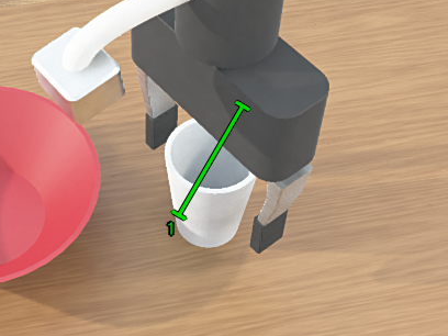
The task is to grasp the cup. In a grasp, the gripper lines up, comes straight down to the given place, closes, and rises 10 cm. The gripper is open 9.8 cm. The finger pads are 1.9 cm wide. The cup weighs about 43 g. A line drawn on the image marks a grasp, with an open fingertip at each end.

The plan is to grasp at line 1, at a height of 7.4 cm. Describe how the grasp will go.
It's held firmly, and lifts cleanly.
